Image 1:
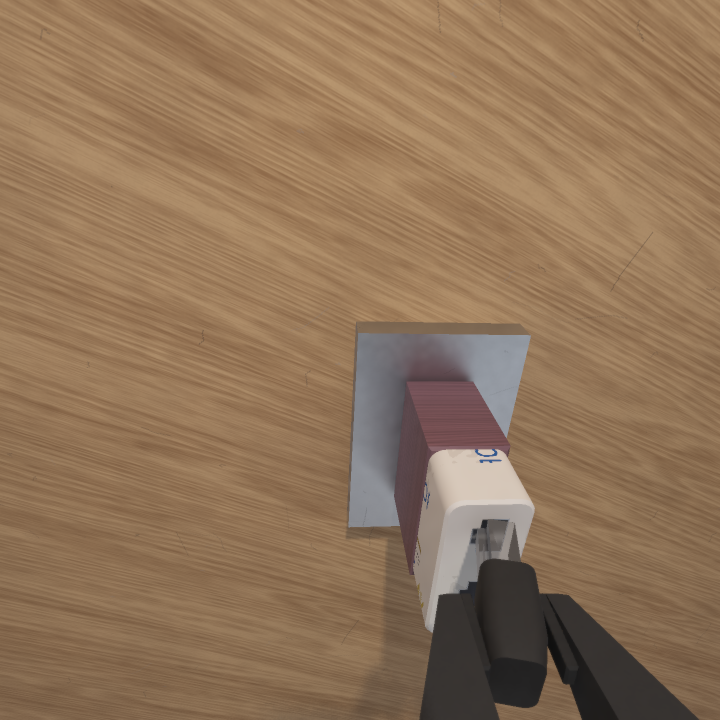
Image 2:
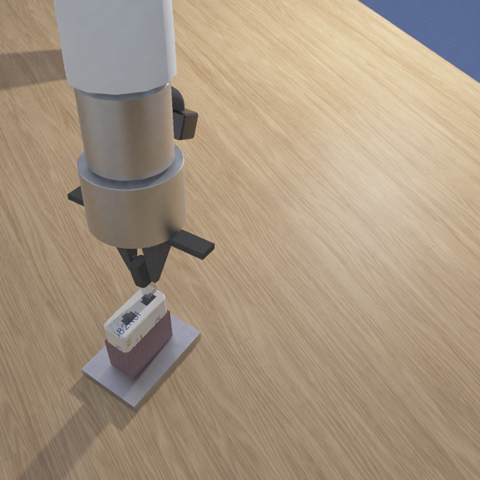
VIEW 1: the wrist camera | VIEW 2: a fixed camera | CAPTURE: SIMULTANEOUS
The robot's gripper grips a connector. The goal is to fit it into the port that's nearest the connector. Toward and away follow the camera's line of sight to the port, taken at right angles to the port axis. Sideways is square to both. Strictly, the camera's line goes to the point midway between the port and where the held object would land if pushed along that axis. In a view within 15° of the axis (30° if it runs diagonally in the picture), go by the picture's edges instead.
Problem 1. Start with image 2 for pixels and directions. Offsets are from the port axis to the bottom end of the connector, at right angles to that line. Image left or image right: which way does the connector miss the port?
Image right
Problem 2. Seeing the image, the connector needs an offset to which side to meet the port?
The left
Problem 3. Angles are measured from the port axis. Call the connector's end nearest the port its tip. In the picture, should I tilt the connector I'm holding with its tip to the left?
Yes
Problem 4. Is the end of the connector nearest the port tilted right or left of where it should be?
right
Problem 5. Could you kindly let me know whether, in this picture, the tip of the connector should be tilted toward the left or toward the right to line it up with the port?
The tip should be tilted toward the left.
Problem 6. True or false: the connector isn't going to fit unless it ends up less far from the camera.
True
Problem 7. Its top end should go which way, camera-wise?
Toward the camera.
